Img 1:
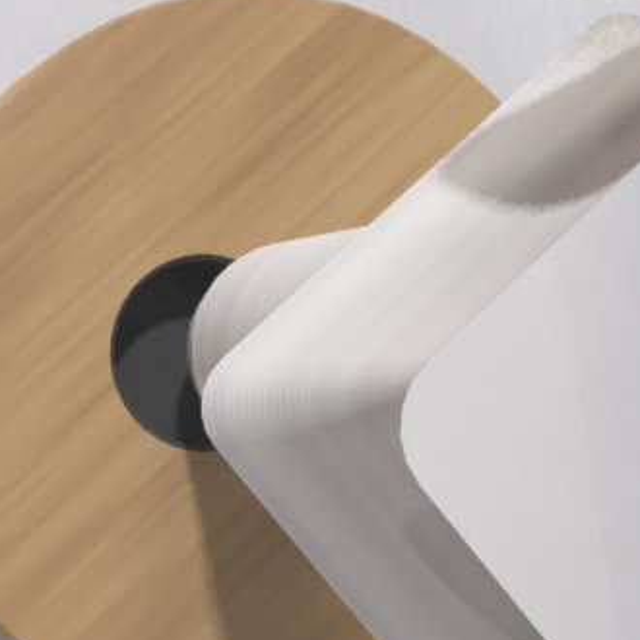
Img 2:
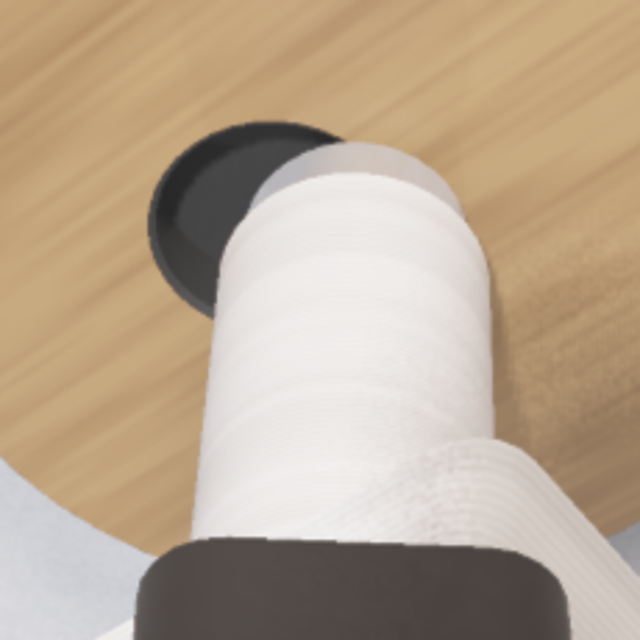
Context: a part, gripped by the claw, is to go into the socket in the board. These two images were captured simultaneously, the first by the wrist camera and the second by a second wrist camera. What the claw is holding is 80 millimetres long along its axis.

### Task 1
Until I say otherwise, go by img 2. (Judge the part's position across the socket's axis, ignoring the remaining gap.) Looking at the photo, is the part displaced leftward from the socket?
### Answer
No
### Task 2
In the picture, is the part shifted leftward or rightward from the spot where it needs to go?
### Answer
It's shifted rightward.
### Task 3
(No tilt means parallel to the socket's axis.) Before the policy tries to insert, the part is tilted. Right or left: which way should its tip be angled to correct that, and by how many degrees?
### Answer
Left, 2 degrees
